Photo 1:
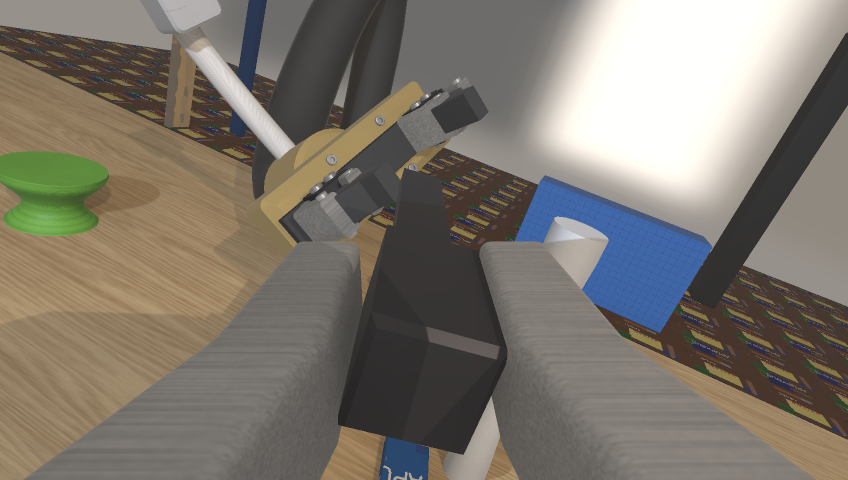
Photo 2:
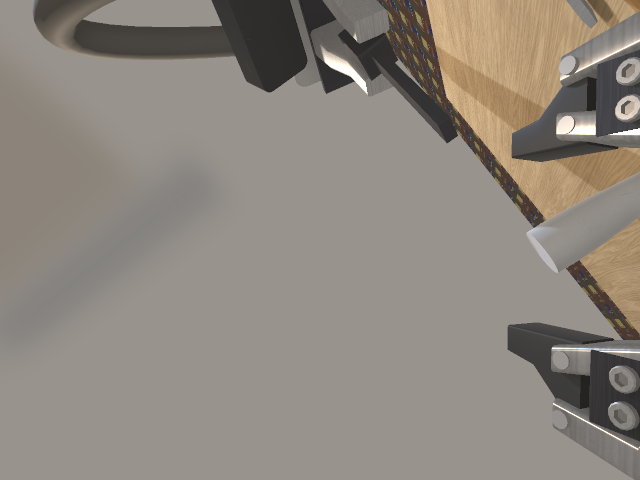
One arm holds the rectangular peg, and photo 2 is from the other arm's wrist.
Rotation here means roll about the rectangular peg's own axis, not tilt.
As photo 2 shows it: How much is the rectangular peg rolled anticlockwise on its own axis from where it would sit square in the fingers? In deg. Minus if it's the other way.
17

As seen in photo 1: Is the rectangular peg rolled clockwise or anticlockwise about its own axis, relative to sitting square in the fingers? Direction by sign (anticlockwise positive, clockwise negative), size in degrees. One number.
-17

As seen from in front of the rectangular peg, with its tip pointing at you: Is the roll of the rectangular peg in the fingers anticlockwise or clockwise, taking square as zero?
anticlockwise

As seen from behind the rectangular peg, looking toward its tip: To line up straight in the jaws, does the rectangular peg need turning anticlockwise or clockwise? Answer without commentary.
anticlockwise
